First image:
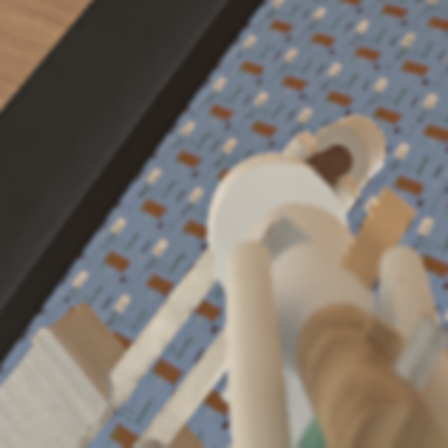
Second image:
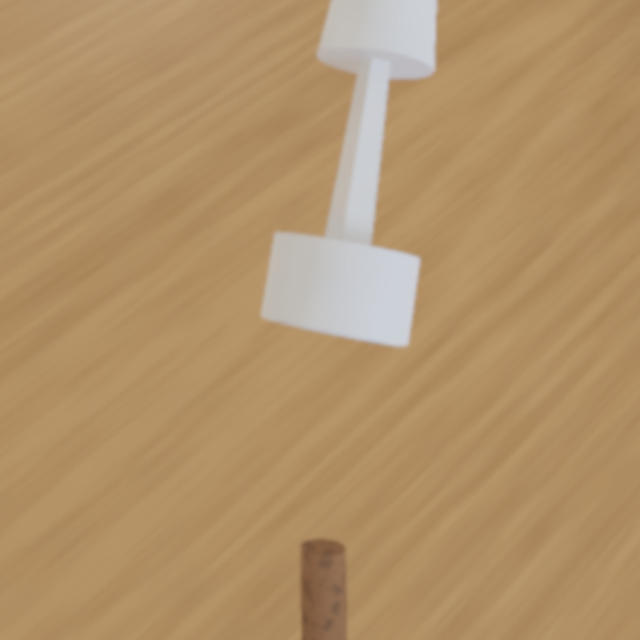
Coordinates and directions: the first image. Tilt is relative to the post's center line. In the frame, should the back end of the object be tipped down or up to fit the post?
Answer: up

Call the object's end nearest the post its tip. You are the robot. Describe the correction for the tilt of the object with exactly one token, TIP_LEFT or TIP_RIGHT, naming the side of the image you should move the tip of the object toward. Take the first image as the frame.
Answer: TIP_RIGHT

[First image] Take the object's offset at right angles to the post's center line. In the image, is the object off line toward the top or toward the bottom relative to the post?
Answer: Toward the bottom

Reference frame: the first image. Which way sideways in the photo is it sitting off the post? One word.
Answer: left

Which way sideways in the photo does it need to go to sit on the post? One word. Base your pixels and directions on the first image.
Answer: right

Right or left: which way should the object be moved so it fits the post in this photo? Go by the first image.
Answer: right
